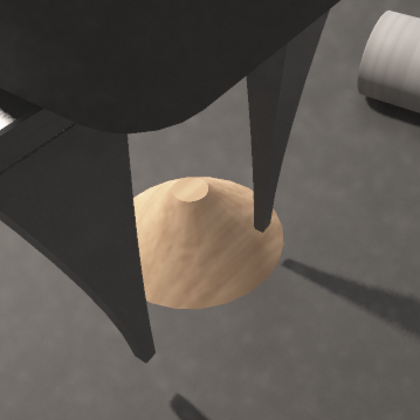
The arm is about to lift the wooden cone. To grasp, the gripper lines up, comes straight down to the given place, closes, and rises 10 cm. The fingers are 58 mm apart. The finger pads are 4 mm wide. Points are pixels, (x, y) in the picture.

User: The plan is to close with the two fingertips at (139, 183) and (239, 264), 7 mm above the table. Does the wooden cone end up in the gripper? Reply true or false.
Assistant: false
